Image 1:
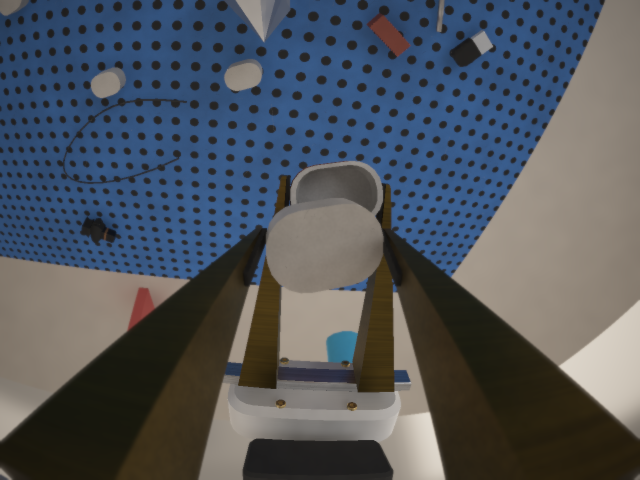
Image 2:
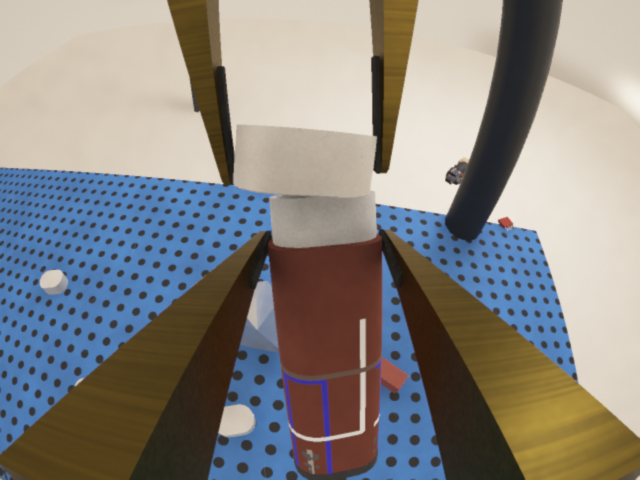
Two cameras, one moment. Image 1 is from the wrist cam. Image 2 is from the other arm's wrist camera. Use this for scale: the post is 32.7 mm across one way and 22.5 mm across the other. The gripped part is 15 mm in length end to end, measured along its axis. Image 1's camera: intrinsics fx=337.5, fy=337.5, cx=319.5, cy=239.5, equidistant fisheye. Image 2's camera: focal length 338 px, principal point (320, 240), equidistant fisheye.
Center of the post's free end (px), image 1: (337, 194)
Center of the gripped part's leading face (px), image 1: (319, 237)
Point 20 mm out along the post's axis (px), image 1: (340, 194)
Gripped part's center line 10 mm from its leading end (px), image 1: (323, 245)
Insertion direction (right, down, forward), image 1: [-0.01, -0.12, 0.99]
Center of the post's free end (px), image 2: (322, 193)
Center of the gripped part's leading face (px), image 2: (301, 186)
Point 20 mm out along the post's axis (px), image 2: (318, 129)
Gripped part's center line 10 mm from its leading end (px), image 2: (305, 149)
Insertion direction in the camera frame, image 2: [0.06, 0.98, 0.20]
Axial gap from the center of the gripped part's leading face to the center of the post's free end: 3.2 mm
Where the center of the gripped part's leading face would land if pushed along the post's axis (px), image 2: (302, 198)
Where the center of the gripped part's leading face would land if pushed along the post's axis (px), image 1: (319, 236)
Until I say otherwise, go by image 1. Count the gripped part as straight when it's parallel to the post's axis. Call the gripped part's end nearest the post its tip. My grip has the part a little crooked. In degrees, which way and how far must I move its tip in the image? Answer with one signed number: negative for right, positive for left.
-8°
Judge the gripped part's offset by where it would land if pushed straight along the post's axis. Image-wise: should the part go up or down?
Up
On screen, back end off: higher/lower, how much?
Lower, 7°
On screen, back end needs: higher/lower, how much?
Higher, 7°
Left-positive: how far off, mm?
6.3 mm
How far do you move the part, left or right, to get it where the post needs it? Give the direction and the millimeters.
6.3 mm right
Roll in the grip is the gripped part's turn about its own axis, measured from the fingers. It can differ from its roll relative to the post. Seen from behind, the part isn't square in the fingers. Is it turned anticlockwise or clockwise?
anticlockwise
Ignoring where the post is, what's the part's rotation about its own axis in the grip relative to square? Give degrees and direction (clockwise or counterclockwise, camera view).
8° counterclockwise
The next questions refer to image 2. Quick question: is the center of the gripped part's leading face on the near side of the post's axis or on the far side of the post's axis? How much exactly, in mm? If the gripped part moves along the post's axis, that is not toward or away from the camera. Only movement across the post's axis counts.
15.0 mm to the near side
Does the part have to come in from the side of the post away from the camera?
No
